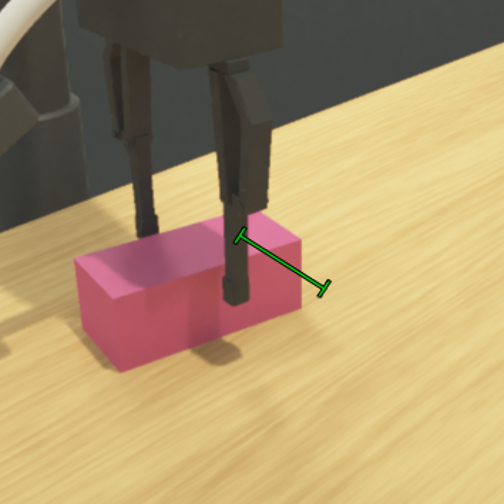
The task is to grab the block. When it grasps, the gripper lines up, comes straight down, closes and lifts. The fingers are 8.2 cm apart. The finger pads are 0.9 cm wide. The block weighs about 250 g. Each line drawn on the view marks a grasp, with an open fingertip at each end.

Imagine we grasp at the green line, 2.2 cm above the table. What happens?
It's held firmly, and lifts cleanly.
